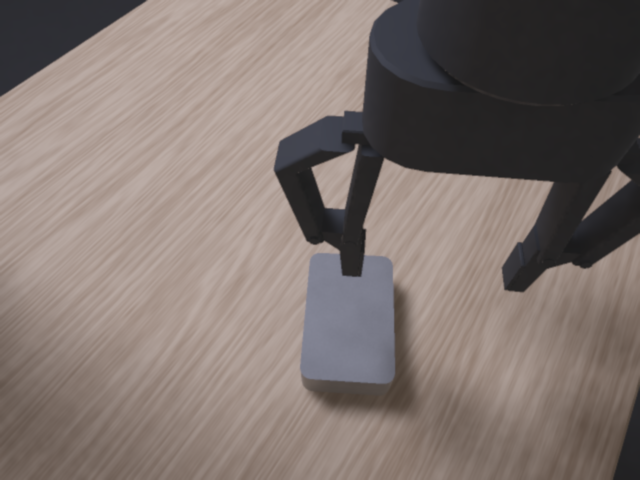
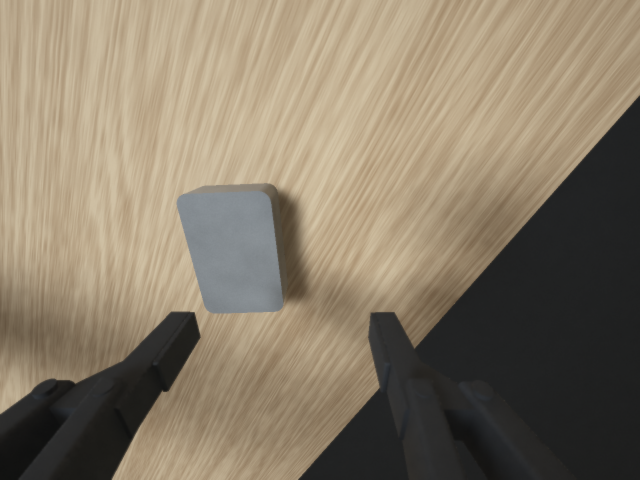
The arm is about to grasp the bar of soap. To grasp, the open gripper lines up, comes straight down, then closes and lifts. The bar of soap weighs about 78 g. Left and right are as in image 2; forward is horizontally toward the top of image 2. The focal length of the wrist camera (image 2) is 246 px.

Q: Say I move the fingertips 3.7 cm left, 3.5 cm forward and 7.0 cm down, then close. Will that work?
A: Yes.

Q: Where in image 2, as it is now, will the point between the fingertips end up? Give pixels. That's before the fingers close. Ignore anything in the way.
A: (234, 196)

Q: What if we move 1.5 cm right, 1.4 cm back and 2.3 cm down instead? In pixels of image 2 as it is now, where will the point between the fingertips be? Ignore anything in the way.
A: (322, 314)

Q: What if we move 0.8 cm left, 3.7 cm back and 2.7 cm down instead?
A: (280, 343)

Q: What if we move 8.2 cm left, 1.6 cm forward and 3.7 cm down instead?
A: (131, 247)

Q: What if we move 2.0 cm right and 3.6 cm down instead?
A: (330, 276)

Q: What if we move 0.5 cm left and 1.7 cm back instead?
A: (274, 356)

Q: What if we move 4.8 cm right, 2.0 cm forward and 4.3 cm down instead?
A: (385, 235)

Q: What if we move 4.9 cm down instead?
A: (295, 264)

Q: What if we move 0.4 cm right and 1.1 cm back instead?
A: (294, 344)
